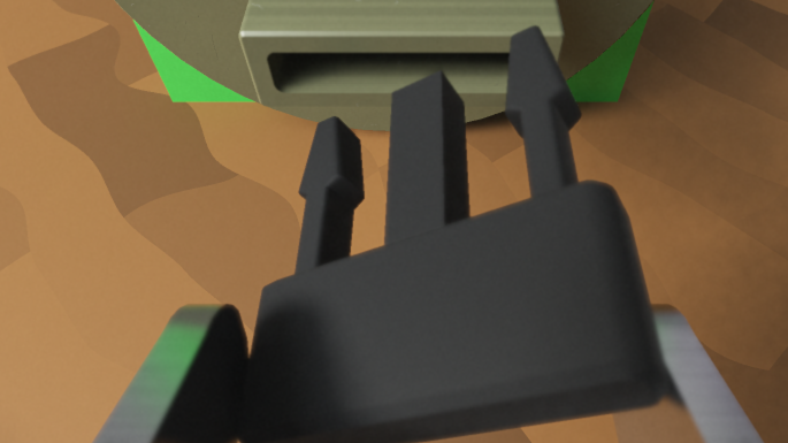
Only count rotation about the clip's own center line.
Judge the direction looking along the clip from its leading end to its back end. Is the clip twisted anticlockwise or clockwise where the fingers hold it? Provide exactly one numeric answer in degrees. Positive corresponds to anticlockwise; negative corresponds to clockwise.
-30
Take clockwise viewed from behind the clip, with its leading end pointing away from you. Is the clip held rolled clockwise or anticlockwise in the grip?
Anticlockwise
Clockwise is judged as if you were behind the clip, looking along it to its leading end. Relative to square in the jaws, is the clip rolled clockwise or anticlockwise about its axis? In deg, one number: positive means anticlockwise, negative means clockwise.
30
